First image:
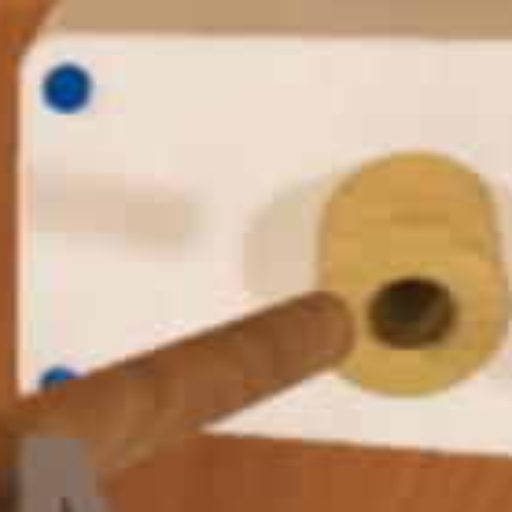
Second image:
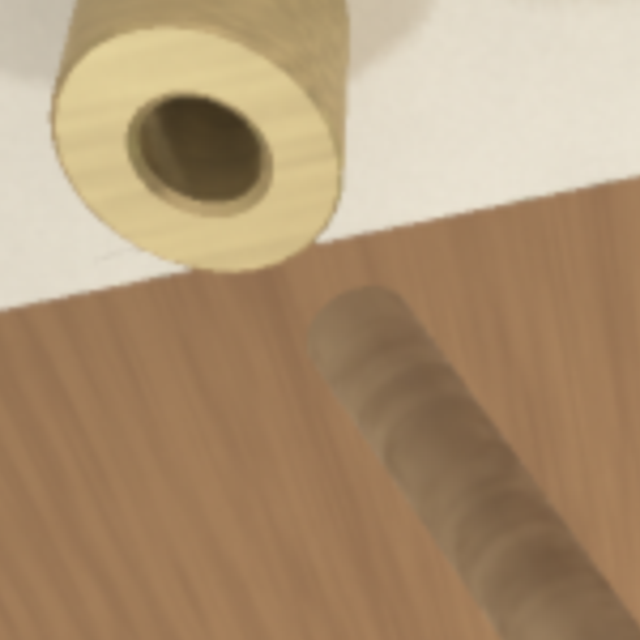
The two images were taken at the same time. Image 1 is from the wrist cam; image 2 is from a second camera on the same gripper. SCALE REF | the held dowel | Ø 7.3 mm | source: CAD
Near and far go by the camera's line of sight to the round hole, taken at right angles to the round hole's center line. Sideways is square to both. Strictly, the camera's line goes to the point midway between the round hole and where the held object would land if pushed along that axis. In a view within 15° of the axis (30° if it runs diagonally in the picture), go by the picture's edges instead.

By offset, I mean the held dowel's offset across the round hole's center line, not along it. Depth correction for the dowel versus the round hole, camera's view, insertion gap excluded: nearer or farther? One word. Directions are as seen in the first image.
farther

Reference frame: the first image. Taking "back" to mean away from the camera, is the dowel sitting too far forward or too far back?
too far forward

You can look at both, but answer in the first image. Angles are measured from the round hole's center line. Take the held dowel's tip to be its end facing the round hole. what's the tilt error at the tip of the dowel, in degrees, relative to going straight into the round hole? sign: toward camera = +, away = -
-18°

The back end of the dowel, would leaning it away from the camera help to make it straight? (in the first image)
Yes

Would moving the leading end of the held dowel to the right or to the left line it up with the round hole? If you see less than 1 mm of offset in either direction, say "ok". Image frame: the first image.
right

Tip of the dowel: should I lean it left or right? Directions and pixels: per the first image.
Left.

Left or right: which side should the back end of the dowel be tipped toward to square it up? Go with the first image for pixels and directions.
Right
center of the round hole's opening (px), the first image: (410, 318)
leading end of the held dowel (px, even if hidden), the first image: (321, 330)
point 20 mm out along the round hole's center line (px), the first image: (415, 419)
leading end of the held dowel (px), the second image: (354, 323)
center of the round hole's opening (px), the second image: (201, 156)
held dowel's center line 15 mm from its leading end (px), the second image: (461, 477)
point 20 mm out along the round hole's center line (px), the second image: (176, 330)
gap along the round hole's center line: 15 mm
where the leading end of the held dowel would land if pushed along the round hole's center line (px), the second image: (357, 201)
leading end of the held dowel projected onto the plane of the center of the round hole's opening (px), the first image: (325, 262)
